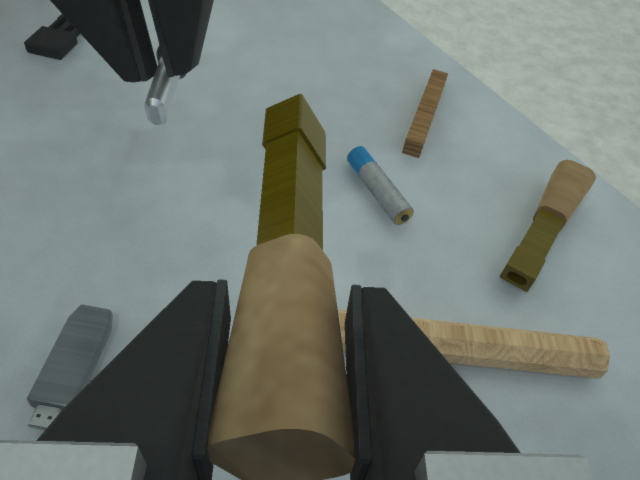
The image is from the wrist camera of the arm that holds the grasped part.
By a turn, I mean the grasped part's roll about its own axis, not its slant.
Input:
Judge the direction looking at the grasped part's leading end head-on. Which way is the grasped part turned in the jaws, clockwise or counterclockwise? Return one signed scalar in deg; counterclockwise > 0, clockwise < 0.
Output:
-30
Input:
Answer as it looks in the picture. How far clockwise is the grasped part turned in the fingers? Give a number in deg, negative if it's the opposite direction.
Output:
-30
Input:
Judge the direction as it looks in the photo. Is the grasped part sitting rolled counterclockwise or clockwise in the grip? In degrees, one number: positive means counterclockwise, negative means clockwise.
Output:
30
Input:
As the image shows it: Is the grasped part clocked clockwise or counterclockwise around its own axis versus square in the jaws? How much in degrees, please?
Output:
counterclockwise, 30 deg
